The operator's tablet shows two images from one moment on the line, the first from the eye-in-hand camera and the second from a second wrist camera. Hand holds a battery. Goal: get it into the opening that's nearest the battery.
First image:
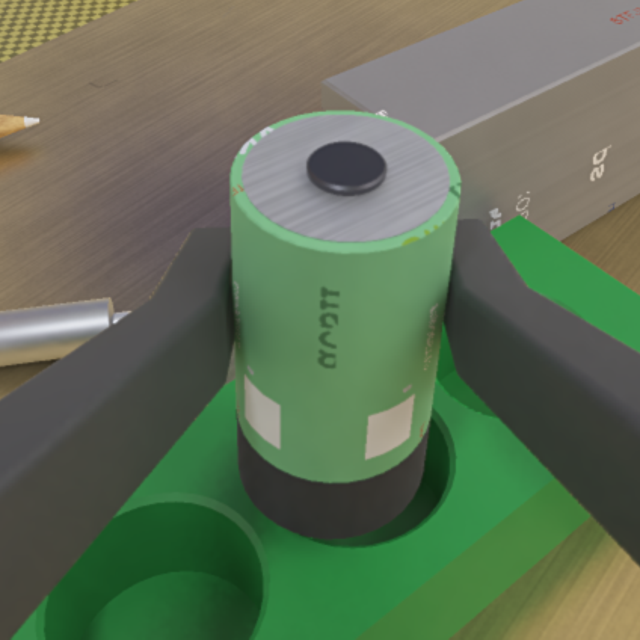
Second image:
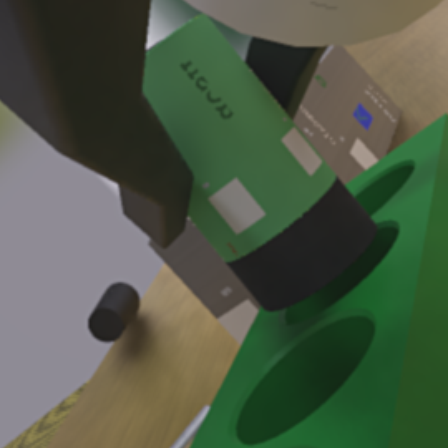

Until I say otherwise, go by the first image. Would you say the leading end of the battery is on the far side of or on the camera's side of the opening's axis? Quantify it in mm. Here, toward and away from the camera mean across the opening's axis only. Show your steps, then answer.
The first image: bottom at [331, 455], opening at [355, 455]
The second image: bottom at [319, 267], opening at [336, 271]
Let g be the gap along the axis, d the offset away from the first image's camera, and s the offset to the right in the first image
s ≈ -3.5 mm
In the first image it looks 0.1 mm out along the axis: 0.61 g + 0.79 d + 0.01 s = 0.1
In the second image it looks 2.5 mm out along the axis: 0.96 g + 0.25 d + 0.12 s = 2.5
Solving: g = 3.8 mm, d = -2.7 mm
Final answer: Camera's side, 2.7 mm
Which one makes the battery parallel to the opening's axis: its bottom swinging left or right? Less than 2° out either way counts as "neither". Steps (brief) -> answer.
Bottom at [331, 455]
50 mm back along its center line: [346, 172]
If it were straight, that would be at [320, 168]
The difference has a component of 25.7 px right
At about 8.87 px/mm, that's 25.7 / 8.87 = 2.9 mm
Its top leans asin(2.9 / 50) = 3° that way, so its bottom points left
Final answer: Right
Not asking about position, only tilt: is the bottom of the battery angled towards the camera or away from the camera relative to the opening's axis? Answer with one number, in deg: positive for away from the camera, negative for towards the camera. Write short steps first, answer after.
If it were straight, the battery would be seen about 38° from end-on
It's seen about 37° from end-on
Its top leans 38 - 37 = 1° towards the camera, so its bottom points away from the camera
Final answer: 1
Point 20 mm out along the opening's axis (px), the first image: [353, 358]
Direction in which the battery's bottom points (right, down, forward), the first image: [-0.06, 0.84, 0.55]
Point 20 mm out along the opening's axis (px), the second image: [266, 194]
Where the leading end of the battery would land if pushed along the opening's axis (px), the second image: [333, 282]
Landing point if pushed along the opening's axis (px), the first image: [331, 472]
